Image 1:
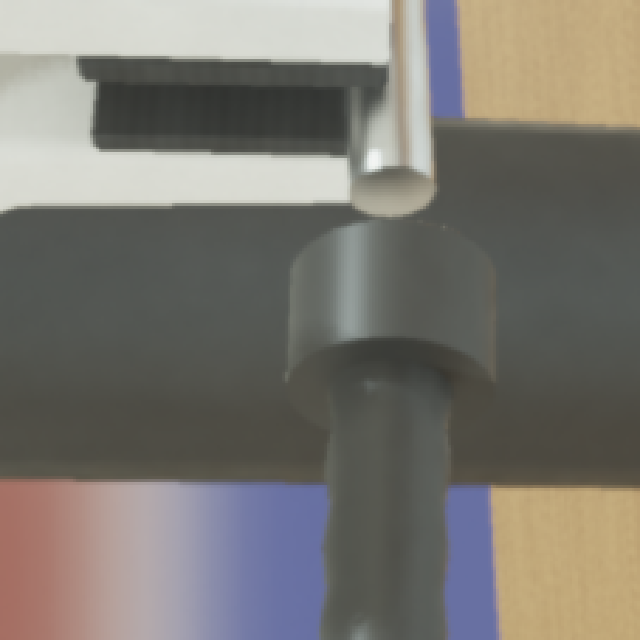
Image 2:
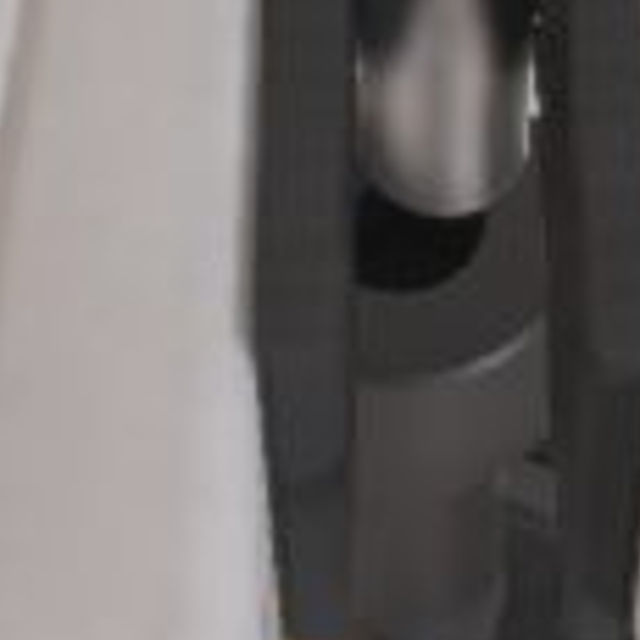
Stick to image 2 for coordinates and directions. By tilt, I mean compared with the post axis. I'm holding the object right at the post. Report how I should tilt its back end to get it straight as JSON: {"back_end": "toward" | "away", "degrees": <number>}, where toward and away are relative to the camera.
{"back_end": "away", "degrees": 4}
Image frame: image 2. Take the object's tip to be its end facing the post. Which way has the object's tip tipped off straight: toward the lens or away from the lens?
Away from the lens, by 4°.
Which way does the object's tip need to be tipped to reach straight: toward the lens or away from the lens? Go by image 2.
Toward the lens, by 4°.
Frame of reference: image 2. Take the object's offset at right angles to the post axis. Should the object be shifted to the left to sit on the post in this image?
No
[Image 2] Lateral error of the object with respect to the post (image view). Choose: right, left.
Left
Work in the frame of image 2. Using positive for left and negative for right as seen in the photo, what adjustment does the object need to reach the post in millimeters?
-2 mm
